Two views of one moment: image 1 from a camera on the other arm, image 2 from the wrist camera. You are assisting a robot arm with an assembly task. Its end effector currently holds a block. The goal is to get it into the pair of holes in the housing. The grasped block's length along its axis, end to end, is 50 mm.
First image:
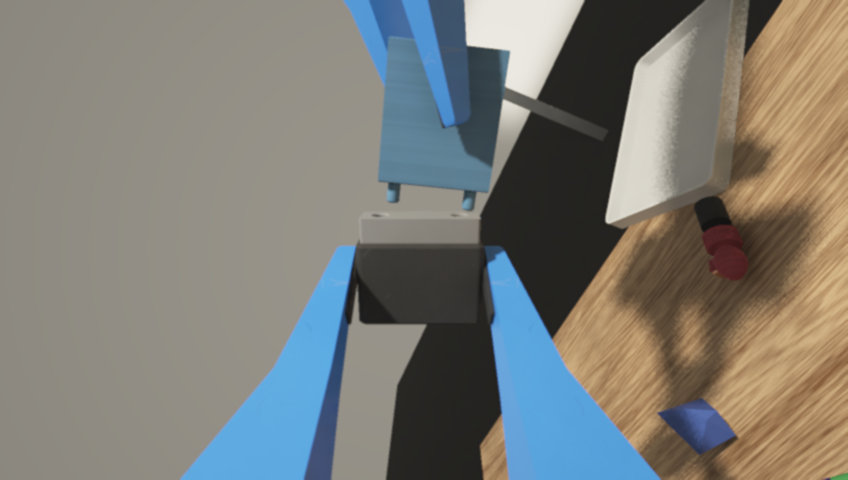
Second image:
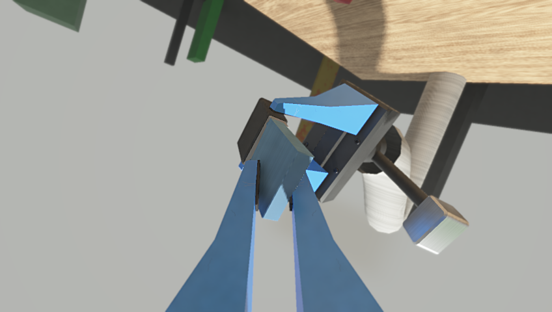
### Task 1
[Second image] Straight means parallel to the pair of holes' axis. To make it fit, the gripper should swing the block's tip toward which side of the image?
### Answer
Right
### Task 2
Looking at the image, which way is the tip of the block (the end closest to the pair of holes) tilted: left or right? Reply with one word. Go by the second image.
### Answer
left
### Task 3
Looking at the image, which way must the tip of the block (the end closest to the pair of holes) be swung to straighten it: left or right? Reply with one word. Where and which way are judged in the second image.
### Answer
right
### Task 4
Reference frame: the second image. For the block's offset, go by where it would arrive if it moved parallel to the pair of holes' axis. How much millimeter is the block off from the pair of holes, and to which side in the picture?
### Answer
2.1 mm to the left
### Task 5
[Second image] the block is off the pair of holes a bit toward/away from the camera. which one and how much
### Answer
toward, 7.4 mm
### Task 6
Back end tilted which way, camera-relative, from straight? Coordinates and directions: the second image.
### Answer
Toward the camera.
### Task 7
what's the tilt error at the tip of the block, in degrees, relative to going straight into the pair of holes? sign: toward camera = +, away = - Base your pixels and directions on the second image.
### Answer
-4°
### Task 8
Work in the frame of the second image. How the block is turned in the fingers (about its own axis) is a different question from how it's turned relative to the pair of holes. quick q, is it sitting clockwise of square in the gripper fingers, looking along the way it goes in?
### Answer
yes
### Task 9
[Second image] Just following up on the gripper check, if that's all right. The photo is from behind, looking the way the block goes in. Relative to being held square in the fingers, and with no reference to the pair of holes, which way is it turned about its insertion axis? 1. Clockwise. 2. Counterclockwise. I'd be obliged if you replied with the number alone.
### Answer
1
